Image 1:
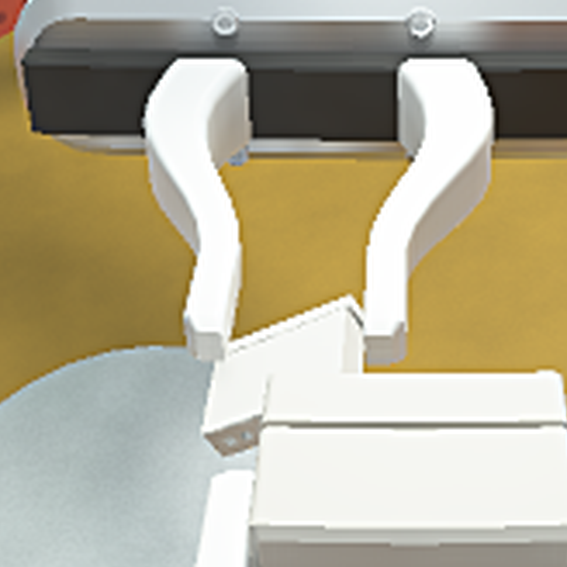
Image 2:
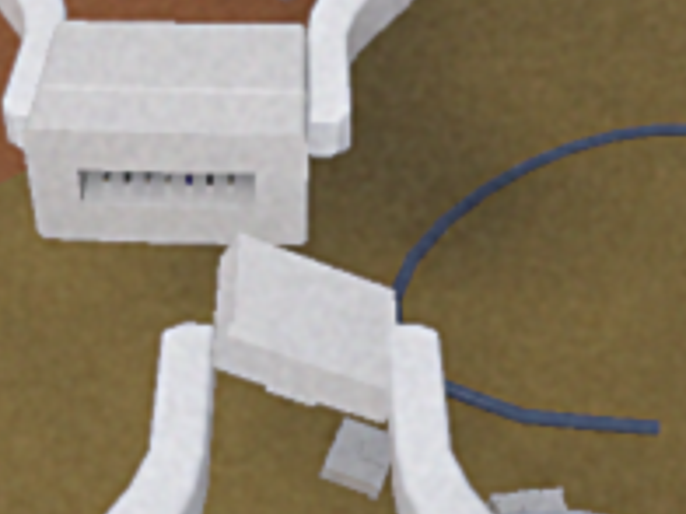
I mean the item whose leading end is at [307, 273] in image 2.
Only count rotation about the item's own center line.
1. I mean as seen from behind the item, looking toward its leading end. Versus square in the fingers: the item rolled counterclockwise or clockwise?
Clockwise
